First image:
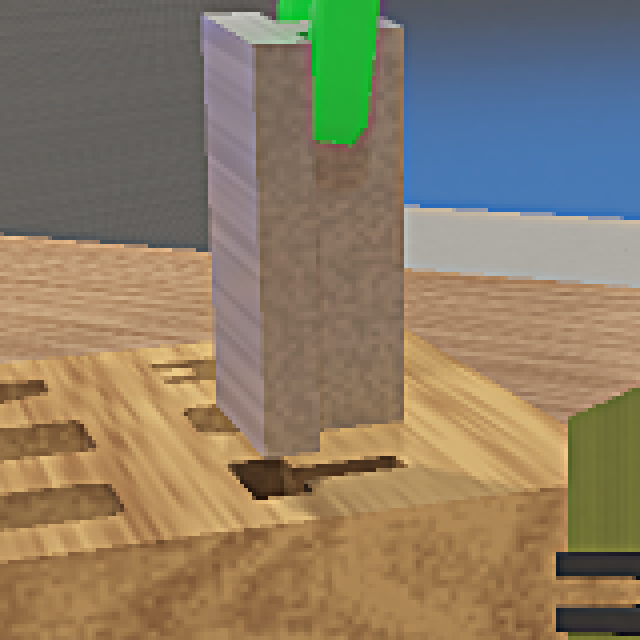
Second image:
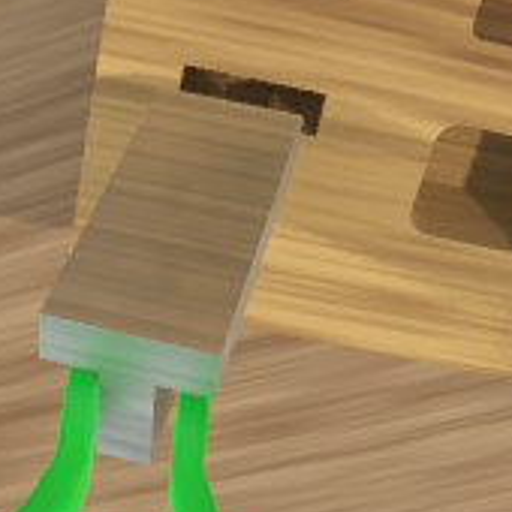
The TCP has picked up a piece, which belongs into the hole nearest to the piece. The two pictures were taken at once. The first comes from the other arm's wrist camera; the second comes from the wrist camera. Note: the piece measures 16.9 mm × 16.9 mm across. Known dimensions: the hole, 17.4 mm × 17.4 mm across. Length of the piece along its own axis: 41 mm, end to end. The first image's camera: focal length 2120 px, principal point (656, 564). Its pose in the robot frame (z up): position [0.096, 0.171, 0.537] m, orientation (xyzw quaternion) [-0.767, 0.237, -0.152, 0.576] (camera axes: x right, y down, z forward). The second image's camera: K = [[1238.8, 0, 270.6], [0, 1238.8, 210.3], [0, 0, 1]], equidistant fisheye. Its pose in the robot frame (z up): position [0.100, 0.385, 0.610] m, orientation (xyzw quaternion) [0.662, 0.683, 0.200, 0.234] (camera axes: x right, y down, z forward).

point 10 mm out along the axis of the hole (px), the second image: (235, 185)
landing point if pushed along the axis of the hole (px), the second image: (228, 135)
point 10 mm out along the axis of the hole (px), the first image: (313, 378)
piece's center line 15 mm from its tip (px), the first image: (316, 283)
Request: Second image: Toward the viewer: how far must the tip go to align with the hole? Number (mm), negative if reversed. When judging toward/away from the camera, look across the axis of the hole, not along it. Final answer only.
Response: 0
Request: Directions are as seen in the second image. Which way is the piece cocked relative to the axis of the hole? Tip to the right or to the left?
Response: right
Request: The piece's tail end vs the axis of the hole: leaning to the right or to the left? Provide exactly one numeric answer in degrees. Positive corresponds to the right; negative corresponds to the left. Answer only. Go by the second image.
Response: -8
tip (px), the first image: (319, 421)
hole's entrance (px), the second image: (241, 139)
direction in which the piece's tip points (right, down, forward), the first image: [-0.05, 0.92, 0.40]
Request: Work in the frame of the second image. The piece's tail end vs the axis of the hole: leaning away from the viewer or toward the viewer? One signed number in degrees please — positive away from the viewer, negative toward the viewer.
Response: 1
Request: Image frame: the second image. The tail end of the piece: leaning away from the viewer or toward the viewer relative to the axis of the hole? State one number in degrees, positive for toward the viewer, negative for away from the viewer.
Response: -1
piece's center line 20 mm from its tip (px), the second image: (181, 264)
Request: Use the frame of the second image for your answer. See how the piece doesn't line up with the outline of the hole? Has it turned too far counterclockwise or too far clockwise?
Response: counterclockwise
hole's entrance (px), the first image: (321, 471)
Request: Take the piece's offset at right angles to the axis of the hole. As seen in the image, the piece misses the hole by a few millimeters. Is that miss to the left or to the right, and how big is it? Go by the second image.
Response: To the left, 2 mm
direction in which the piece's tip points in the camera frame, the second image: [0.20, -0.58, 0.79]
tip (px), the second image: (224, 161)
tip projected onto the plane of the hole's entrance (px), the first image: (323, 474)
